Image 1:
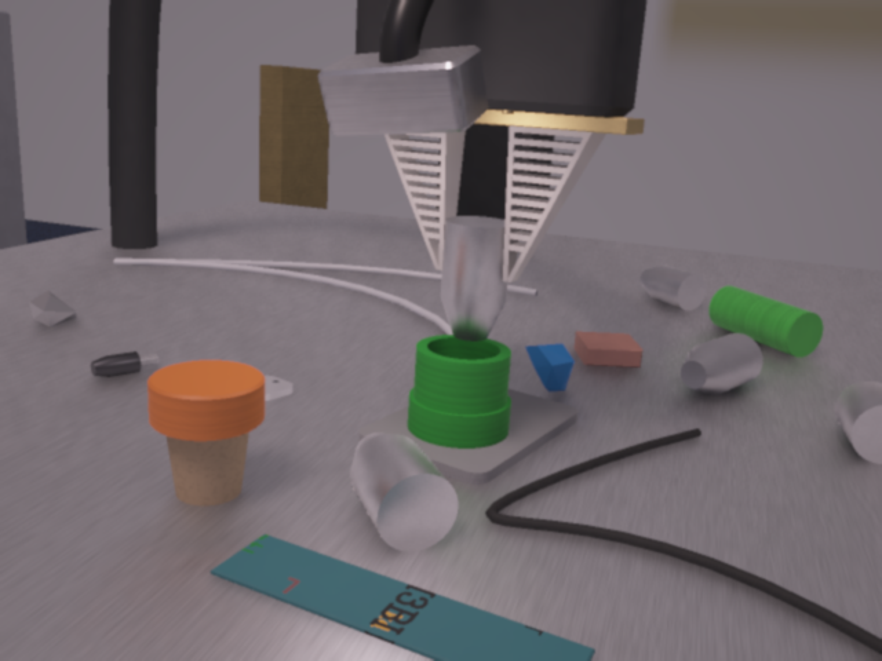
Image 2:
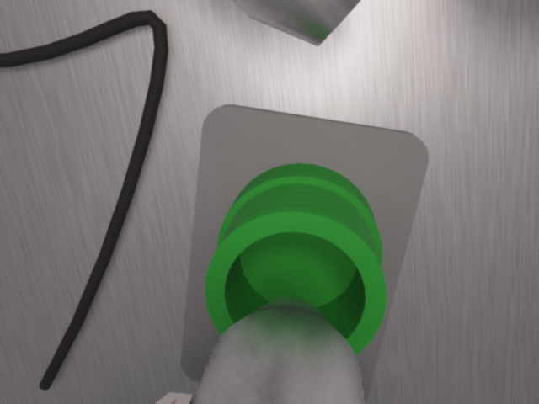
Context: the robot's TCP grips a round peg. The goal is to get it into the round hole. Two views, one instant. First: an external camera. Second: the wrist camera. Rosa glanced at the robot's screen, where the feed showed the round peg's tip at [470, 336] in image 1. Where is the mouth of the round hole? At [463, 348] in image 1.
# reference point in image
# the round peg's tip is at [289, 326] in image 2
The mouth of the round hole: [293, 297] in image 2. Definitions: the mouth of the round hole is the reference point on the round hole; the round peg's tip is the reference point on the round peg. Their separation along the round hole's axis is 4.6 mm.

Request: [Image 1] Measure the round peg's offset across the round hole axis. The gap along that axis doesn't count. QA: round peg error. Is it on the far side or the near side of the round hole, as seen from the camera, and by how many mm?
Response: Far side, 4 mm
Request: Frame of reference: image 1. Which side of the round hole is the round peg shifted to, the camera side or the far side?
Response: The far side, 4 mm.
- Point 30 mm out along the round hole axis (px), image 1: [468, 282]
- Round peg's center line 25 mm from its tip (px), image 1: [474, 281]
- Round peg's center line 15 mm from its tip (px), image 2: [284, 369]
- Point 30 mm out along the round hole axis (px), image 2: [284, 386]
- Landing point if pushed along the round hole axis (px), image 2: [291, 315]
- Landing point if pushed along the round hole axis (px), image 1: [469, 345]
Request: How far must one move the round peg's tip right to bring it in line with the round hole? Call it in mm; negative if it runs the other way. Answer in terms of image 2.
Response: 0
